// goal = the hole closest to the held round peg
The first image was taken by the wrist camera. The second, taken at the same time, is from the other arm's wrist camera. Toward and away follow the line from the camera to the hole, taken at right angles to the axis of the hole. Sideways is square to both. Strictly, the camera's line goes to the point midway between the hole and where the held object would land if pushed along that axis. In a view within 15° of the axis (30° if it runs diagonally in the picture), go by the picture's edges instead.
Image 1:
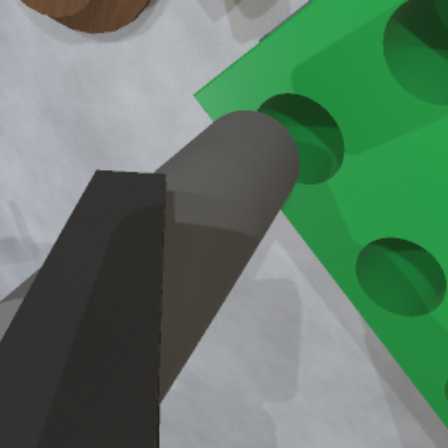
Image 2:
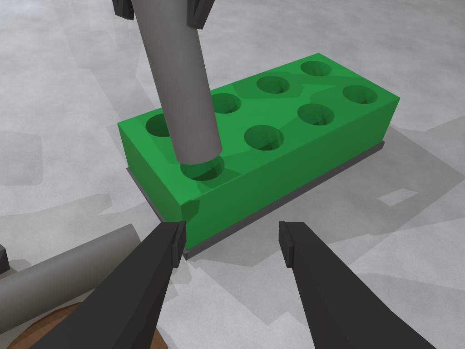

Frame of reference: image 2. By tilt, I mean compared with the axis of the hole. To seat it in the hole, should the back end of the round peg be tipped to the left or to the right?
right

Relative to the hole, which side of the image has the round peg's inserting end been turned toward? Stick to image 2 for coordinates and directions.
Right

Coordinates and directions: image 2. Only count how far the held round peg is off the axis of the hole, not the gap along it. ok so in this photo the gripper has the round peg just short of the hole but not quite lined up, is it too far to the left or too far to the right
too far to the left

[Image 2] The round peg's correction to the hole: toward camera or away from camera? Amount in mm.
Away from camera, 7 mm.

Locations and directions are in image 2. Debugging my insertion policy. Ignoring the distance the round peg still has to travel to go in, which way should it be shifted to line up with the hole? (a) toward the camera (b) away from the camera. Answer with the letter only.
b

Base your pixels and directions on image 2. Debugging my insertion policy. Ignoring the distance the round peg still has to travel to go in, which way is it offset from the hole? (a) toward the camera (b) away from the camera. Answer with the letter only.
a

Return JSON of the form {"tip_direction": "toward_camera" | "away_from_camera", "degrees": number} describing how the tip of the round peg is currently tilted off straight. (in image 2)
{"tip_direction": "toward_camera", "degrees": 17.0}
